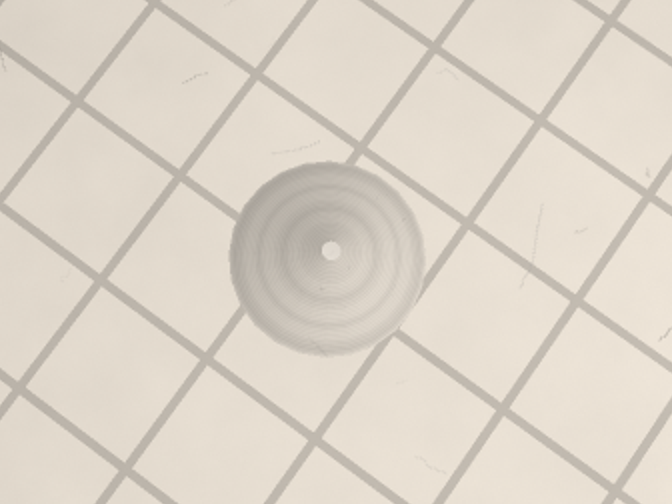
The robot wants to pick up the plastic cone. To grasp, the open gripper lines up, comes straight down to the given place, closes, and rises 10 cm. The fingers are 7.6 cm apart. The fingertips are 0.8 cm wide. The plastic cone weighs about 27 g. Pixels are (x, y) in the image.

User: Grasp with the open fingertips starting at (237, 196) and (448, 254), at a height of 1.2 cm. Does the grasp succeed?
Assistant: No.
